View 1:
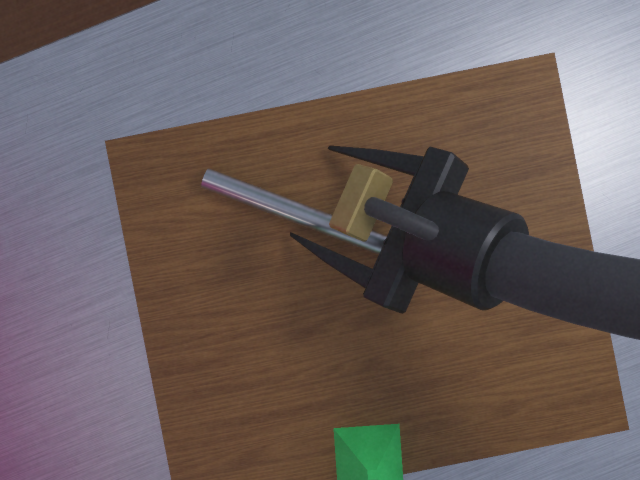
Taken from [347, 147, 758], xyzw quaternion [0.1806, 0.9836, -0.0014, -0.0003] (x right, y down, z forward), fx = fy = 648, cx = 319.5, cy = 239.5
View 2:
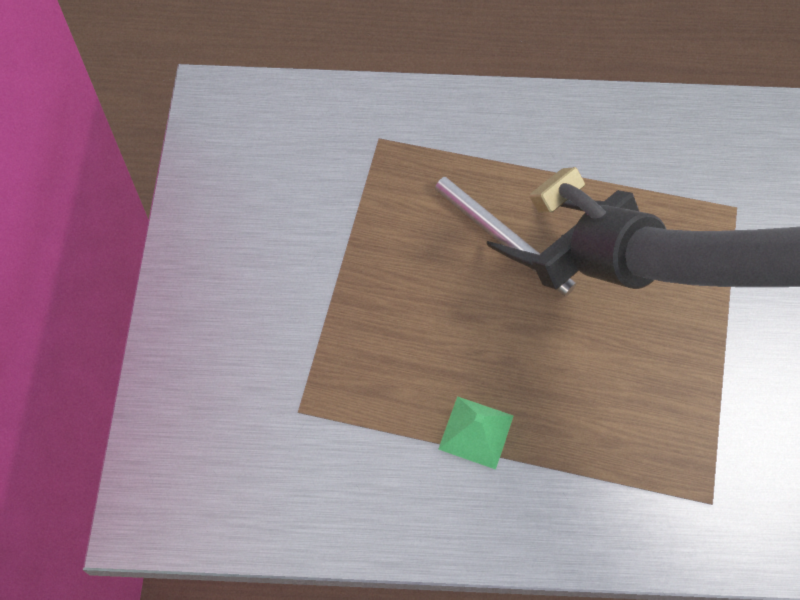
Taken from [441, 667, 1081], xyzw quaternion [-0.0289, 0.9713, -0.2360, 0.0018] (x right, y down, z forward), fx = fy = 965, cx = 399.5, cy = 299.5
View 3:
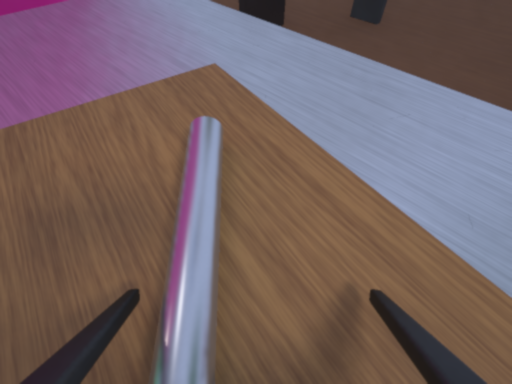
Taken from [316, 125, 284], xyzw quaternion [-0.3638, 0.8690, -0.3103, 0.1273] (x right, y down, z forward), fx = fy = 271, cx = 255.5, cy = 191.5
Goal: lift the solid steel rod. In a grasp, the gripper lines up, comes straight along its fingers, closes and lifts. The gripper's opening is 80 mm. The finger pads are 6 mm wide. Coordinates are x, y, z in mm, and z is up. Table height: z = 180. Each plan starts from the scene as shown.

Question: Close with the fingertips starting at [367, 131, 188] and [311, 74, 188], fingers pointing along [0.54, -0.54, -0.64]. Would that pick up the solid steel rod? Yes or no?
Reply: Yes

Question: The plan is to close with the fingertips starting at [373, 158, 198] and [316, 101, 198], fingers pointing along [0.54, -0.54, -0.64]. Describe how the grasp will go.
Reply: It slips out as the fingers close.

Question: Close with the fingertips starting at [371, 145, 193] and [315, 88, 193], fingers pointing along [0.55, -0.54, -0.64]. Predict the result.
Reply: It's held firmly, and lifts cleanly.
